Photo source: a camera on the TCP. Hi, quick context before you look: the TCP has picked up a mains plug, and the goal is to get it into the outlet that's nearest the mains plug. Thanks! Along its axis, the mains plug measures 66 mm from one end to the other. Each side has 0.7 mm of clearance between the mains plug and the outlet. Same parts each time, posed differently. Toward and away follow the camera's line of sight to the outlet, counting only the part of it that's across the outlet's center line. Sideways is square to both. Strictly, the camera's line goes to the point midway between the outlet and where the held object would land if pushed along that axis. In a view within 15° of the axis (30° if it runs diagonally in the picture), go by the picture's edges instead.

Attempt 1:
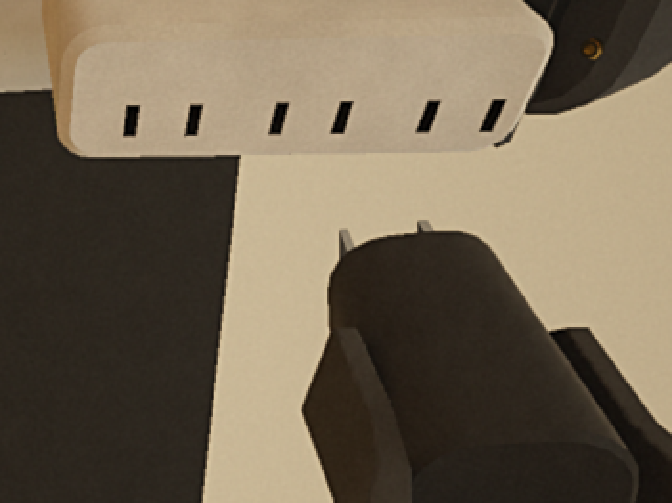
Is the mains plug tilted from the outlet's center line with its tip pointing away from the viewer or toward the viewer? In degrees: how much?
Away, 13 degrees
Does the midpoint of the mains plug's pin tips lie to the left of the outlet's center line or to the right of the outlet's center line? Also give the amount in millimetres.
Right, 0.8 mm
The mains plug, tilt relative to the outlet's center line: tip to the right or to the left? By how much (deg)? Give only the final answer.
Right, 2 degrees
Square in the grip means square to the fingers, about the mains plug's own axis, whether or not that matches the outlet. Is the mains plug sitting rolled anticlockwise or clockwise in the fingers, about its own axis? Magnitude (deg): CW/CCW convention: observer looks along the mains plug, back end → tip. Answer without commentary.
Anticlockwise, 12 degrees
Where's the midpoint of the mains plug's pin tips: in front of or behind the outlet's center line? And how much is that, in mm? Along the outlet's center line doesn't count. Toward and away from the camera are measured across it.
Behind, 4.6 mm

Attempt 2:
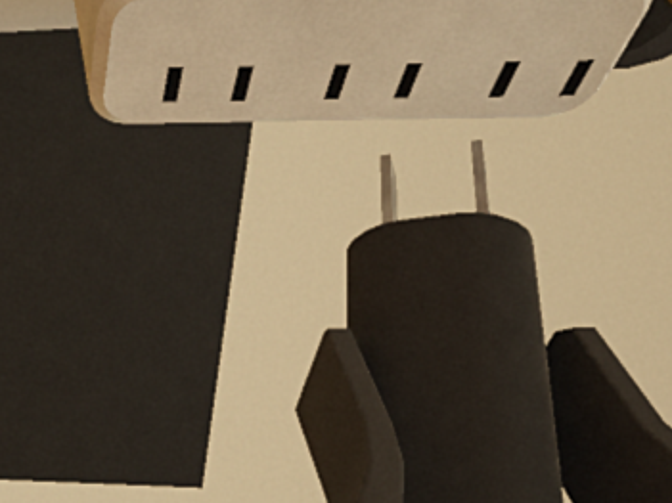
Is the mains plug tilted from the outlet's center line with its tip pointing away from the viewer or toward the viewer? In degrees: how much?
Toward, 5 degrees
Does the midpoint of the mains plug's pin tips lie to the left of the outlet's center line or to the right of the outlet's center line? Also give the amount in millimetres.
Right, 2.1 mm
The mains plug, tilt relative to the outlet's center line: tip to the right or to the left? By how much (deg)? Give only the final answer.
Right, 18 degrees
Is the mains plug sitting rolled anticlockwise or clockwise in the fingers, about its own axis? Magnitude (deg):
Anticlockwise, 30 degrees
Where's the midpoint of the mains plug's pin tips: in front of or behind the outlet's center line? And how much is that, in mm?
In front, 1.2 mm
